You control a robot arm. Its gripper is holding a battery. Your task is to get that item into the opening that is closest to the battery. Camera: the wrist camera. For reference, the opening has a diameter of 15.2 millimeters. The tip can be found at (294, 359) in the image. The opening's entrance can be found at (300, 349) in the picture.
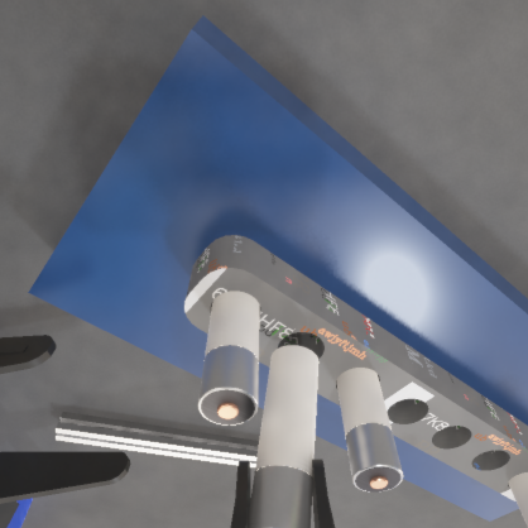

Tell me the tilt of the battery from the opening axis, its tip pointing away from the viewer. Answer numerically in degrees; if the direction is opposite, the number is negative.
-6
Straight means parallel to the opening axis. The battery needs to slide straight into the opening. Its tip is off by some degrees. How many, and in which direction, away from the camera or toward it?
6 degrees, toward the camera.
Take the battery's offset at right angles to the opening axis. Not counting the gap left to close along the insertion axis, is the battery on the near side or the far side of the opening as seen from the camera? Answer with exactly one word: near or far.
near
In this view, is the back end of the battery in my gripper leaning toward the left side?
Yes
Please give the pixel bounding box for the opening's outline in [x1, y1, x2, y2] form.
[277, 332, 324, 365]
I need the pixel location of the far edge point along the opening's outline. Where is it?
(302, 365)
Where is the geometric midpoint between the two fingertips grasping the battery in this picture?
(280, 464)
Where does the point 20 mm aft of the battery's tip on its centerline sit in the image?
(289, 419)
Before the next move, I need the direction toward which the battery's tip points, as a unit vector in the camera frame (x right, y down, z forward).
[0.11, -0.69, 0.72]
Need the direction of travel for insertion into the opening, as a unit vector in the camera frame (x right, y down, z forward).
[-0.01, -0.61, 0.79]
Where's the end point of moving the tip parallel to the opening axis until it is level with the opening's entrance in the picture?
(293, 339)
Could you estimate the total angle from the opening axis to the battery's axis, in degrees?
10 degrees
